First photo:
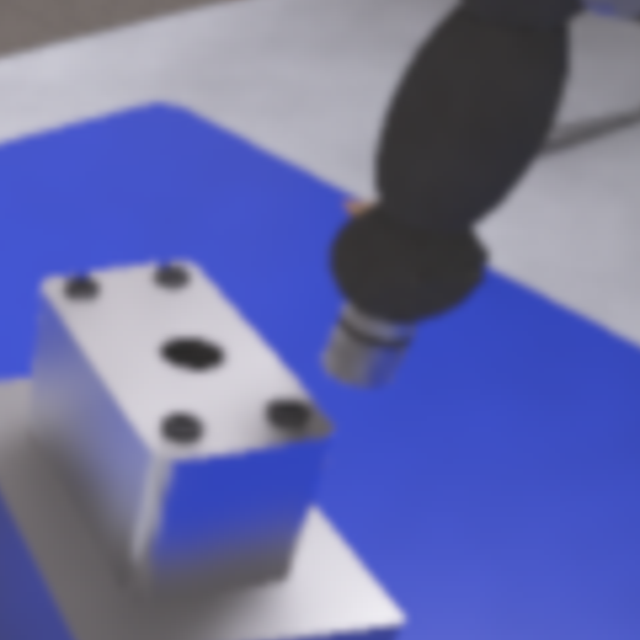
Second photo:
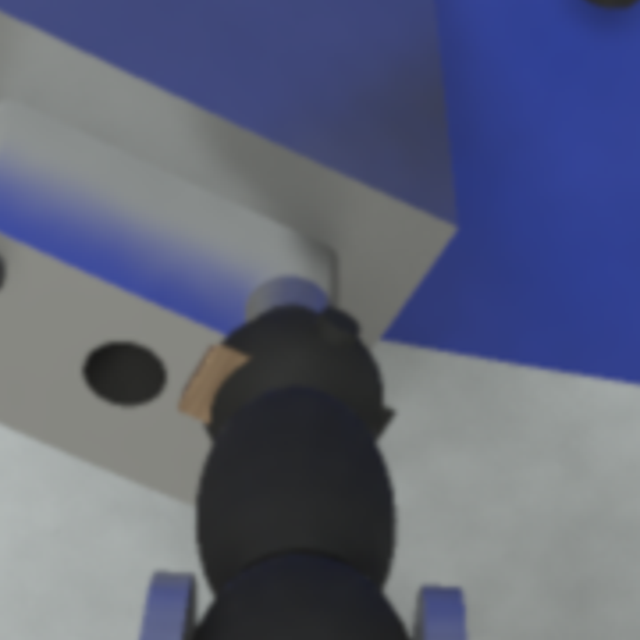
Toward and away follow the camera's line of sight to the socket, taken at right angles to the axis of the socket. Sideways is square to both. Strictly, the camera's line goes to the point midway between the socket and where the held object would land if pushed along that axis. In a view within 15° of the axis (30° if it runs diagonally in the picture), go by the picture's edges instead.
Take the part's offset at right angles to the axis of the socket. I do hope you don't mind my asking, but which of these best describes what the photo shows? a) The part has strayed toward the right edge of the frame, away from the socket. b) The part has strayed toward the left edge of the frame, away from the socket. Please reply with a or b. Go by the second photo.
a
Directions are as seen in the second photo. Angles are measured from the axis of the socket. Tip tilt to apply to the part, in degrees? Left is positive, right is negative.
-2°
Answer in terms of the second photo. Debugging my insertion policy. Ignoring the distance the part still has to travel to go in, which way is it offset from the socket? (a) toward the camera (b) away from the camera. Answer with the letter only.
a
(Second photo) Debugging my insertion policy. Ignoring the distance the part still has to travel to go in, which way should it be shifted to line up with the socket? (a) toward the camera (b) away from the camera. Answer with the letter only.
b
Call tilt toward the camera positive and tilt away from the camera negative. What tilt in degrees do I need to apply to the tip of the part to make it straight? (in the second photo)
+6°
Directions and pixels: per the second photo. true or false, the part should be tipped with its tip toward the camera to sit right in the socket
true
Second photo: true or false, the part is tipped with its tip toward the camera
false
